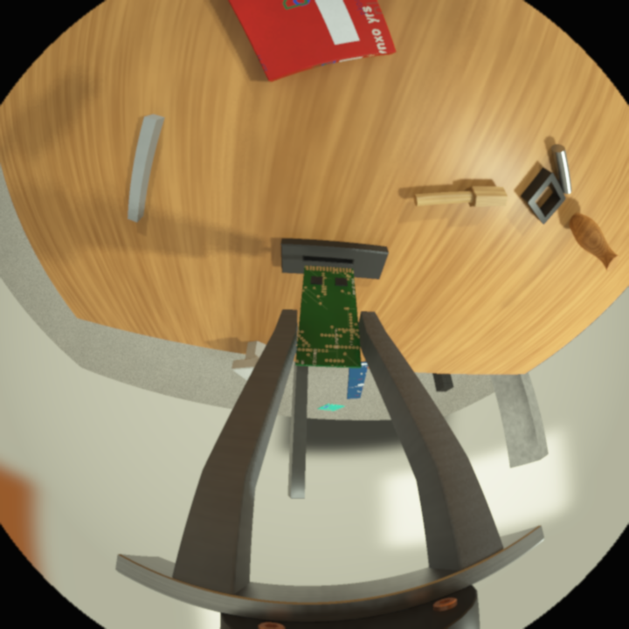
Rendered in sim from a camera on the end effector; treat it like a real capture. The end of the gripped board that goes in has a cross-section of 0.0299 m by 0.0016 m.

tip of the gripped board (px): (328, 267)
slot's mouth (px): (328, 260)
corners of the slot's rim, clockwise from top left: (303, 256), (353, 260), (352, 264), (303, 261)
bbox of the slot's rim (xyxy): [303, 256, 353, 264]
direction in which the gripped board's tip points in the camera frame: [0.04, -0.81, 0.59]
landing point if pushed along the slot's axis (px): (328, 258)
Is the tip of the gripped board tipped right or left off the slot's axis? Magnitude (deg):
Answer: right, 1°
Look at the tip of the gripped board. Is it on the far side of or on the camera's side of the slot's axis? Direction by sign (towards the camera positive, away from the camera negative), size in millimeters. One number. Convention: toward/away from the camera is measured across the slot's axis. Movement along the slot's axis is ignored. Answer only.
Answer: 1.7
